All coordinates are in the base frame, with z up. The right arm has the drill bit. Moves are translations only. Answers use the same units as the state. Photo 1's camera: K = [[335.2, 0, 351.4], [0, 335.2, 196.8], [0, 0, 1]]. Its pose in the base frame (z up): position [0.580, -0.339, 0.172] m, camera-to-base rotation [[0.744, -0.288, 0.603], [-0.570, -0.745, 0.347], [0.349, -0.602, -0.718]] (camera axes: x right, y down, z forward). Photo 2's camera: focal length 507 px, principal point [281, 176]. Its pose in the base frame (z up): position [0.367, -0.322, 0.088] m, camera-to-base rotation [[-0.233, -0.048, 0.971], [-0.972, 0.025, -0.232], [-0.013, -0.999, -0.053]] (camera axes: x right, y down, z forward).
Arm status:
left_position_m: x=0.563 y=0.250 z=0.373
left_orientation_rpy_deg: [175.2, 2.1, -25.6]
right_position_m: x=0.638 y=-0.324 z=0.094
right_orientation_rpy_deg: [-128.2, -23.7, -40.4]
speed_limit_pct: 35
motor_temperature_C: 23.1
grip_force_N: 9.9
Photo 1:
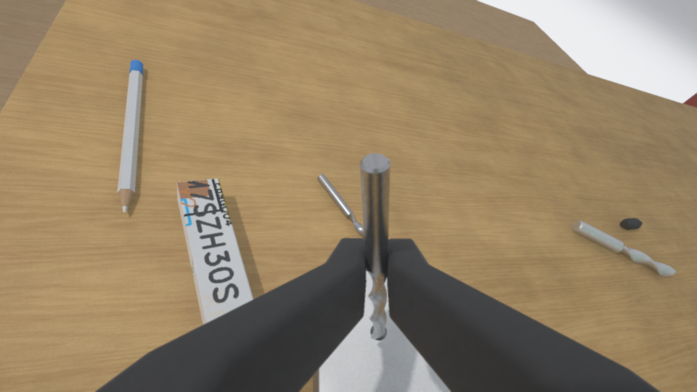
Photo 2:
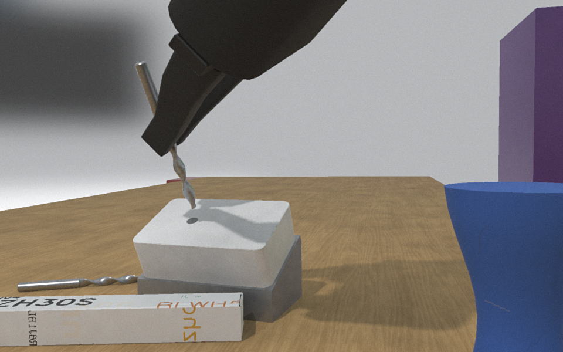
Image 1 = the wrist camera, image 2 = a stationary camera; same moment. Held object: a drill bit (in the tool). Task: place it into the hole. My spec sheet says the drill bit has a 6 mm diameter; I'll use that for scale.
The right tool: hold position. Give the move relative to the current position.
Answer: x=0.000 y=0.000 z=0.000
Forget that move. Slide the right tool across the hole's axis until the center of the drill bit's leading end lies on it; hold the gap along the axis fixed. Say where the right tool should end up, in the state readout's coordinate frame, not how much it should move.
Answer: x=0.641 y=-0.321 z=0.094
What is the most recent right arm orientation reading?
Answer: [-128.2, -23.7, -40.4]
